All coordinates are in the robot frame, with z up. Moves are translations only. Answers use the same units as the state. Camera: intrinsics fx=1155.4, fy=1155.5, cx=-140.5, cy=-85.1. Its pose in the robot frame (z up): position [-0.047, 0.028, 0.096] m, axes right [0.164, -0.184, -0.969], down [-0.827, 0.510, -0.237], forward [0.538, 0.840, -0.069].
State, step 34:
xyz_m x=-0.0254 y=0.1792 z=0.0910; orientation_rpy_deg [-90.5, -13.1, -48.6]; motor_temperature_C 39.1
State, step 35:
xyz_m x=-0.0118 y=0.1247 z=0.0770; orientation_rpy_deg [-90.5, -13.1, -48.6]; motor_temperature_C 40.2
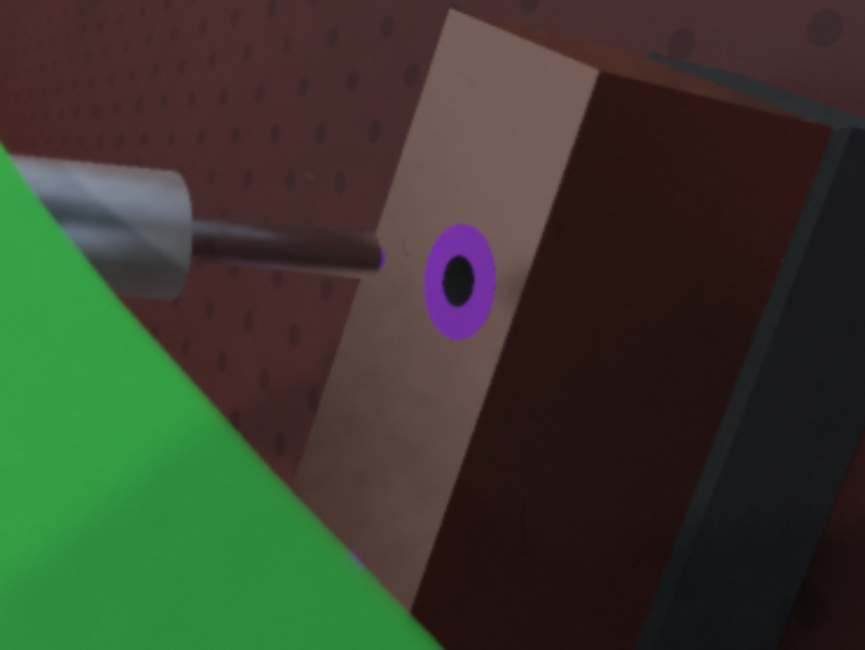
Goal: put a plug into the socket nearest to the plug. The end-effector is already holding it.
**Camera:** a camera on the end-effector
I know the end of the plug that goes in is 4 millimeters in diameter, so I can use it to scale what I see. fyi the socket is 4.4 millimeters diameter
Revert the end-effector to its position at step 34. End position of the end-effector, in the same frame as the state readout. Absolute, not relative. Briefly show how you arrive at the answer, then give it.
Now at x=-0.0118 y=0.1247 z=0.0770
Move by x=-0.0136 y=0.0545 z=0.0140
x: -0.0118 - 0.0136 = -0.0254
y: 0.1247 + 0.0545 = 0.1792
z: 0.0770 + 0.0140 = 0.0910
Final answer: x=-0.0254 y=0.1792 z=0.0910

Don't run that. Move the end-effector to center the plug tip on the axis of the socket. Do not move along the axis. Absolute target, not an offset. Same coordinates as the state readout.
x=-0.0127 y=0.1238 z=0.0770

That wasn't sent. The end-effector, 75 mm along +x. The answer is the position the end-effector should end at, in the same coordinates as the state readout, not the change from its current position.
x=0.0632 y=0.1247 z=0.0770
